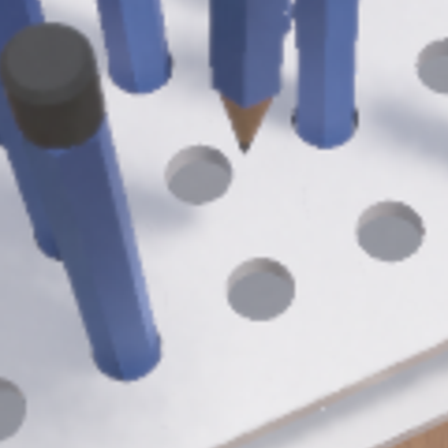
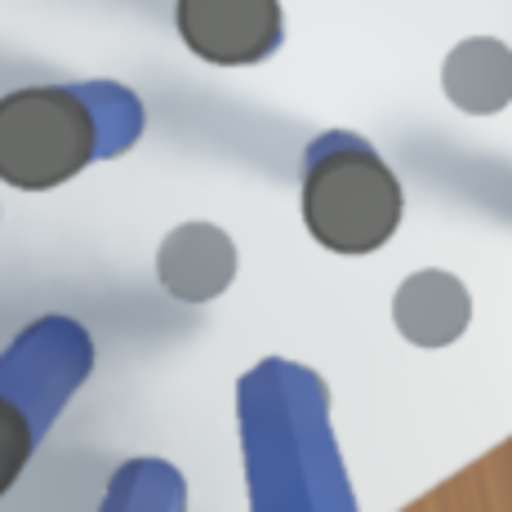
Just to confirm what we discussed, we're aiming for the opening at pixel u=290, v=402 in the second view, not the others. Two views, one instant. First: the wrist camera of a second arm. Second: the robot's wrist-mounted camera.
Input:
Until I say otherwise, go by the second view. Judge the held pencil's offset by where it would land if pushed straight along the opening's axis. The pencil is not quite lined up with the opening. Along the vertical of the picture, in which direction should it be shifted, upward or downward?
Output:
Downward

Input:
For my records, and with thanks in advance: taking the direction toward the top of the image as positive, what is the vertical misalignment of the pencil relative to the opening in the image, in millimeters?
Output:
+8 mm

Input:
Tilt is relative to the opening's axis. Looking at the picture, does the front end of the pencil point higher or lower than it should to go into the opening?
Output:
higher

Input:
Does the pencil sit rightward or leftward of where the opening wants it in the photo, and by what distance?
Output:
Leftward, 2 mm

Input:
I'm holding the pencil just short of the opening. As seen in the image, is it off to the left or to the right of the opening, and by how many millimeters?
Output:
To the left, 2 mm

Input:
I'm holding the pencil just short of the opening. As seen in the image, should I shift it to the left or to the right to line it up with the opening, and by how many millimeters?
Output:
To the right, 2 mm

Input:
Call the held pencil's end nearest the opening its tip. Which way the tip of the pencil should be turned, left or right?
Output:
It should be turned to the right.

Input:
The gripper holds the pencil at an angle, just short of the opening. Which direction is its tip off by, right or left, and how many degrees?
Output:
Left, 4 degrees

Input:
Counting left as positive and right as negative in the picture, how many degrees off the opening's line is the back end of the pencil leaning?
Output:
-4°
